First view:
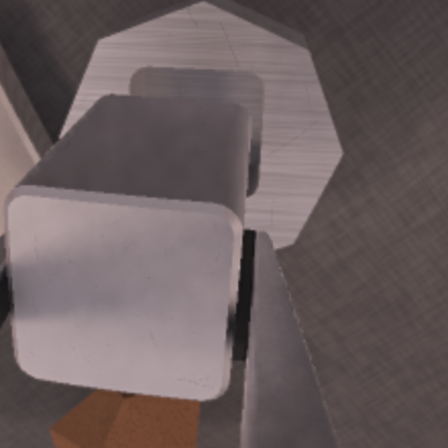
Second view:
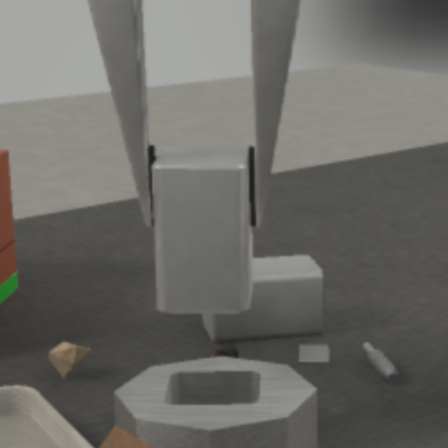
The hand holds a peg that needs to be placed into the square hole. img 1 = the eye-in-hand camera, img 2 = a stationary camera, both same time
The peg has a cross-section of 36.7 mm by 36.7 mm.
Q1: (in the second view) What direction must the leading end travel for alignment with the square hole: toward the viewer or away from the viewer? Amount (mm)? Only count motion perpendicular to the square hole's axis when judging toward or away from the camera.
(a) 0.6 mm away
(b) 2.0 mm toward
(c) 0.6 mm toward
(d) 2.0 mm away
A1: b
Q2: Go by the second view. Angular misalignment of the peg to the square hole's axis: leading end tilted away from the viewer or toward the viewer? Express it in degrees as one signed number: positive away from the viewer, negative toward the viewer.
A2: 0
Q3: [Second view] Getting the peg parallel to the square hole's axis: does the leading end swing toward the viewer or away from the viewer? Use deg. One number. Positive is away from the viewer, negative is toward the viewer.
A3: 0
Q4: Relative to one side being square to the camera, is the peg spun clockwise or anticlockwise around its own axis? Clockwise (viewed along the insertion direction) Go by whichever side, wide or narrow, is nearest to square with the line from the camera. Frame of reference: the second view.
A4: Clockwise
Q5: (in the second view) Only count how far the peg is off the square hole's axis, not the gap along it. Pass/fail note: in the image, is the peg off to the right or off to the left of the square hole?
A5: Off to the left
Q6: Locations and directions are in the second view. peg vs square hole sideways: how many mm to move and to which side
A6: 2.0 mm, right
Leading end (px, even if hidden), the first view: (169, 172)
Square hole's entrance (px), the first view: (195, 134)
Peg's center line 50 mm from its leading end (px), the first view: (128, 276)
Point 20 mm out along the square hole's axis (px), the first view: (187, 156)
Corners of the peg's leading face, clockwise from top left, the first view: (99, 96), (248, 108), (237, 244), (98, 231)
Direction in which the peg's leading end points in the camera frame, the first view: [0.09, -0.26, 0.96]
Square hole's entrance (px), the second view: (213, 387)
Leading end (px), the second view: (206, 300)
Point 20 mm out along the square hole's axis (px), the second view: (212, 342)
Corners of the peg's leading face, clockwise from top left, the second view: (168, 288), (250, 288), (246, 313), (159, 313)
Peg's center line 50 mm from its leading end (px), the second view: (203, 180)
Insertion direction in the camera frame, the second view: [-0.01, 0.96, 0.29]
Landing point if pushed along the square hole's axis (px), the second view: (208, 385)
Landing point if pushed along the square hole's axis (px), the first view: (187, 127)
